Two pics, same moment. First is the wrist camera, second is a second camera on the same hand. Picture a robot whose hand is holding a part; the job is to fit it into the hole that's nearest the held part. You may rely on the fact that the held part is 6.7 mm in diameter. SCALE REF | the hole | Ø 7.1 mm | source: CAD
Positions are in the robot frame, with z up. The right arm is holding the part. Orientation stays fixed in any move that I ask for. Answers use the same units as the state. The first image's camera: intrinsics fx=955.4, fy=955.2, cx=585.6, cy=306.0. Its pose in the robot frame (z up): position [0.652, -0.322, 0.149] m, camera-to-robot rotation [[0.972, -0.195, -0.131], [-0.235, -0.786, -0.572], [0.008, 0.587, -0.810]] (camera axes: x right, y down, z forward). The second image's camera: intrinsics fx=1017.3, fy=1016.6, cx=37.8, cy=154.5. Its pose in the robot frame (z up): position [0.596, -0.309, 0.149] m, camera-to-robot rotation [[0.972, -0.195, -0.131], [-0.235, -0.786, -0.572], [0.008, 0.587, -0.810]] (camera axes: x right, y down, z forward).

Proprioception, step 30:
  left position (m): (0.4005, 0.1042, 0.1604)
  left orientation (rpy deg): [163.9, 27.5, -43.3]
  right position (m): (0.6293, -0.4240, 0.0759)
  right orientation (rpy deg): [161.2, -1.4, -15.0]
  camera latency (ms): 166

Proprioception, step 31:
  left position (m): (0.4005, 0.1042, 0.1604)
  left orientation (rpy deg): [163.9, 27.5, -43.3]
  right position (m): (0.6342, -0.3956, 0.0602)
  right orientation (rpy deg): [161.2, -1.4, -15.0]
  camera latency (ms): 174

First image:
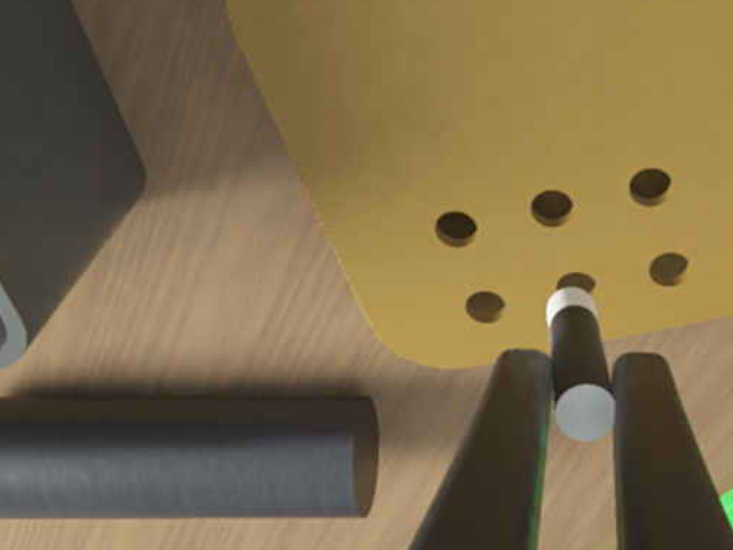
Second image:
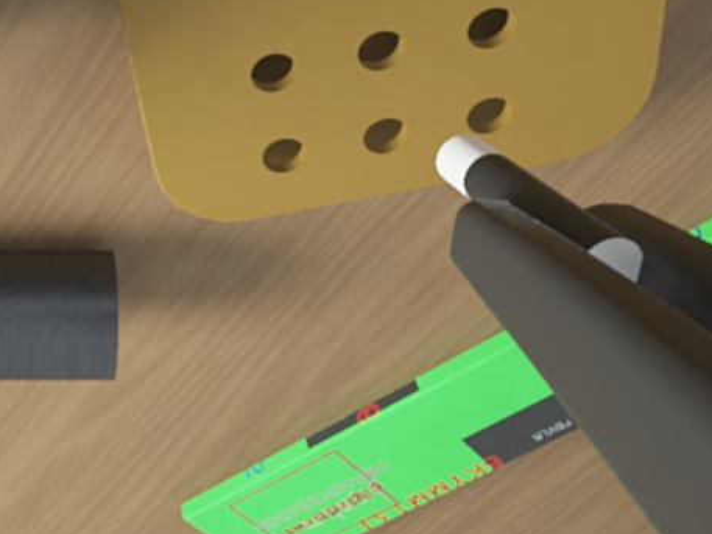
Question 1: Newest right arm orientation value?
[161.2, -1.4, -15.0]
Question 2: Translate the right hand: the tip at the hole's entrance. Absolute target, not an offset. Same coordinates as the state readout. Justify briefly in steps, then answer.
Now at (0.6342, -0.3956, 0.0602)
Move by (-0.0030, 0.0014, -0.0270)
x: 0.6342 - 0.0030 = 0.6312
y: -0.3956 + 0.0014 = -0.3942
z: 0.0602 - 0.0270 = 0.0332
Answer: (0.6312, -0.3942, 0.0332)
